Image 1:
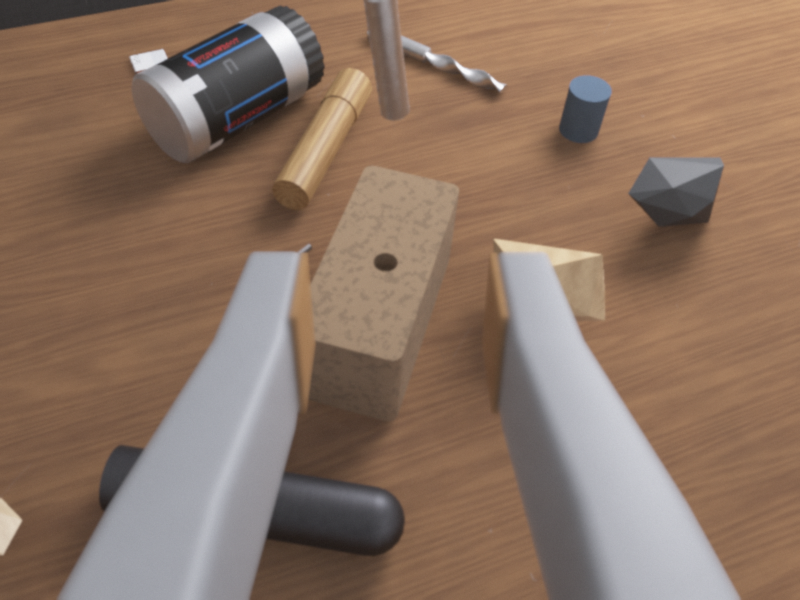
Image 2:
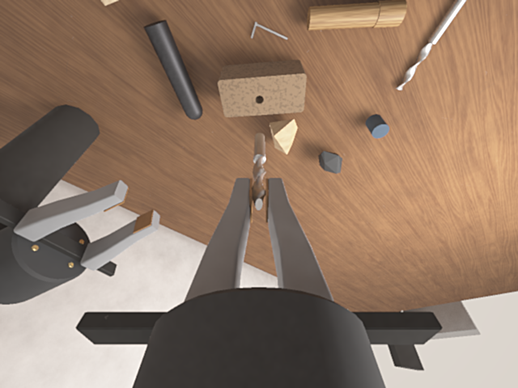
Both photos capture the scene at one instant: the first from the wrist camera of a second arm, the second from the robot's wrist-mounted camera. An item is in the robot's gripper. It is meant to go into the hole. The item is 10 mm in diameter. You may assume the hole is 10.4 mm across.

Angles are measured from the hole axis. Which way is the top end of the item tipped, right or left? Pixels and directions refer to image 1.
It's tipped left.
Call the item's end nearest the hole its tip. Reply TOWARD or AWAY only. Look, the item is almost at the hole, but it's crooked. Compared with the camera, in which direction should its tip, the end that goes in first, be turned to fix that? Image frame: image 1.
AWAY
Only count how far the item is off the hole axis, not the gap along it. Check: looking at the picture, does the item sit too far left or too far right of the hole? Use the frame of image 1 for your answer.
Too far right
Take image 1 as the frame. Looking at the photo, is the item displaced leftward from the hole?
No
